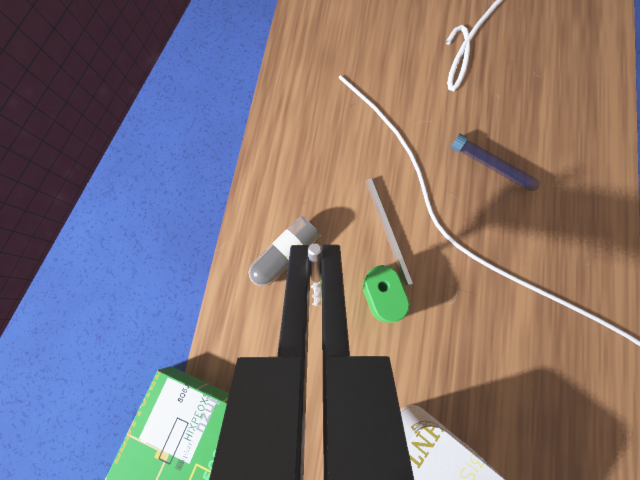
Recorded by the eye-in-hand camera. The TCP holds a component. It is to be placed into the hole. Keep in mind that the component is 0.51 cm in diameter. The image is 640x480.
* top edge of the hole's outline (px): (383, 281)
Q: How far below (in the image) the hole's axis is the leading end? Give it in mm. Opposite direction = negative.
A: 9.6
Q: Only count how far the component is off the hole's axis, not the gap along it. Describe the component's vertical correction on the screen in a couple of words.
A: Move it up
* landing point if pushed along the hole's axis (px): (317, 304)
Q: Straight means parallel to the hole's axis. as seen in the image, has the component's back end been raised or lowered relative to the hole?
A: it's been raised.
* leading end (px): (317, 304)
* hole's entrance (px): (383, 286)
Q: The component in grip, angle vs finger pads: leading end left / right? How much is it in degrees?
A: 0.0°
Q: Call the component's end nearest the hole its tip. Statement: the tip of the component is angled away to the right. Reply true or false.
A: false
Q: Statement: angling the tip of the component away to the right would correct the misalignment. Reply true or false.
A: true
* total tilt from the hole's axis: 16.0°
